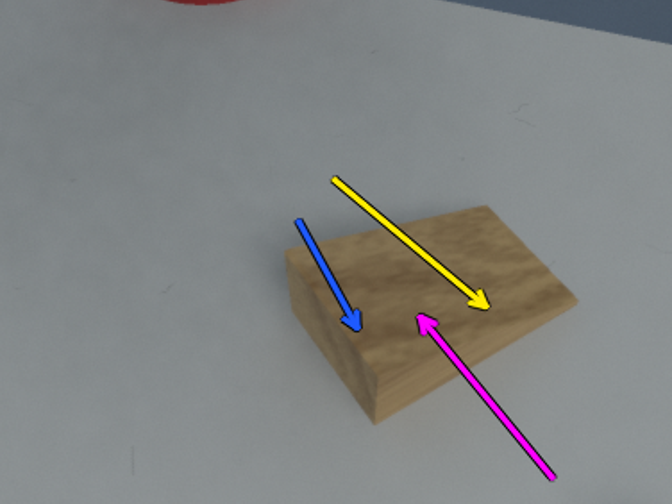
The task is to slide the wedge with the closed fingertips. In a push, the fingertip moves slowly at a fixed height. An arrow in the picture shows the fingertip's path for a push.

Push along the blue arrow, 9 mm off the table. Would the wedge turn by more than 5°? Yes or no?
Yes
